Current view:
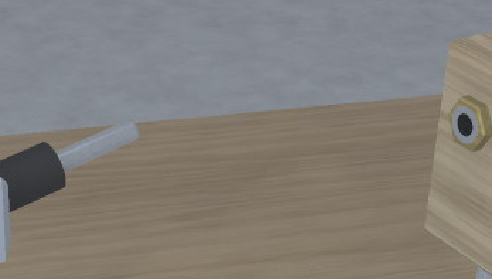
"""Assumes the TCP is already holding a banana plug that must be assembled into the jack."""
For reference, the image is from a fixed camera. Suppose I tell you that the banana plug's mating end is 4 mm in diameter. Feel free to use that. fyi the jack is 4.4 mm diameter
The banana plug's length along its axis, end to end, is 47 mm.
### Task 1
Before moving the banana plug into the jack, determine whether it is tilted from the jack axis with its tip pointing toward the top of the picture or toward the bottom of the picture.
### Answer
up
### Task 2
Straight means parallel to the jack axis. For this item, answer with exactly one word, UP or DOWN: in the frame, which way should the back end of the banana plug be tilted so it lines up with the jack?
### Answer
UP
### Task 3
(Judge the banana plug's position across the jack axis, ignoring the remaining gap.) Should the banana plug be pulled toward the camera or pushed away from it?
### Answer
pulled
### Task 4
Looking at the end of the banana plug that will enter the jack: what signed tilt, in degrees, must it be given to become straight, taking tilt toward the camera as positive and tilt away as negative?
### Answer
-3.0°
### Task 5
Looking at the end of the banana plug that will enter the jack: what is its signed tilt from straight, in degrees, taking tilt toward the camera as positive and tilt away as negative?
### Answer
3.0°
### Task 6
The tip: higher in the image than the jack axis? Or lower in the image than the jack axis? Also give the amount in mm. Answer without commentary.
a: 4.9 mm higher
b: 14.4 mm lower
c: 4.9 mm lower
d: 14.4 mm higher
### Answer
d
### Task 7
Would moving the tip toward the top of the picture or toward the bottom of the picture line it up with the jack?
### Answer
down
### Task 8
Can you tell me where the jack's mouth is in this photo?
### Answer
x=465, y=125
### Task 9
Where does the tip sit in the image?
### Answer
x=135, y=128
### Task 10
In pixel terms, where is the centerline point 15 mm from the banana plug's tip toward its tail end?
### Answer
x=66, y=158
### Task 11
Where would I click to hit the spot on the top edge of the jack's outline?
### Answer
x=462, y=113
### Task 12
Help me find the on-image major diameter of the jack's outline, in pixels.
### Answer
23
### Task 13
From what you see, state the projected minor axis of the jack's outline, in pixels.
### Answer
15
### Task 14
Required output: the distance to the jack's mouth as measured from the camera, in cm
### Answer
26.8 cm
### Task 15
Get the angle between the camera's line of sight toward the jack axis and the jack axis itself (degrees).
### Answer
50.4
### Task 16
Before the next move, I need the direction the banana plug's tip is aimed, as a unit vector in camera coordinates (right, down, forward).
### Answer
[0.81, -0.42, 0.41]
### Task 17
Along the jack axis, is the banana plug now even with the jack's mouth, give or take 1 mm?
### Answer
no
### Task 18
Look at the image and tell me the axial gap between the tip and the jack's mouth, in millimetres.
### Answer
54.1
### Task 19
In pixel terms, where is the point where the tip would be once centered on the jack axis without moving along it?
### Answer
x=226, y=188
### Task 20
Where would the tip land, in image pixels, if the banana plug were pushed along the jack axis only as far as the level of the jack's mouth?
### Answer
x=362, y=75
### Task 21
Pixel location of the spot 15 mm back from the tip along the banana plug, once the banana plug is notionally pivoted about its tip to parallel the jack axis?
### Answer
x=63, y=145
